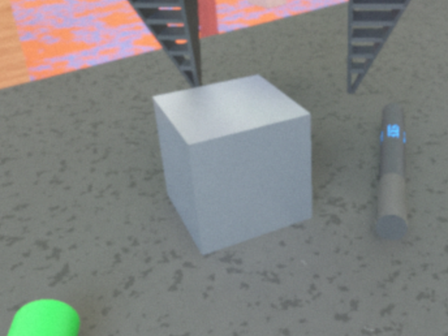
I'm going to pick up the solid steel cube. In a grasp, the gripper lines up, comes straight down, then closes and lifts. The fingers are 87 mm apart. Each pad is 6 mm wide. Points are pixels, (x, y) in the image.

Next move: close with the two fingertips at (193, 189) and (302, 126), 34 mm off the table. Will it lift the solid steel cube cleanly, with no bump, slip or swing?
No
